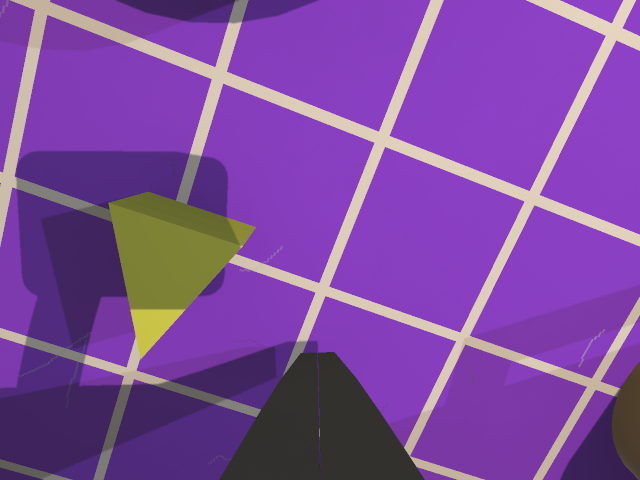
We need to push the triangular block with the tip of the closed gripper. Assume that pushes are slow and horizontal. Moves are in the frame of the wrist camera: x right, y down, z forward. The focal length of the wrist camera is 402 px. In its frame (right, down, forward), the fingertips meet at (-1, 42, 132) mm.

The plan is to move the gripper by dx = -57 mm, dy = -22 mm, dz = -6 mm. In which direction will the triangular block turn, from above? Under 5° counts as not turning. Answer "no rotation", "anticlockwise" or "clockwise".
clockwise

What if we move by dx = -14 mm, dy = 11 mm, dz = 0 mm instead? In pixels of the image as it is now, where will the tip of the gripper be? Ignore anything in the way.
(276, 401)
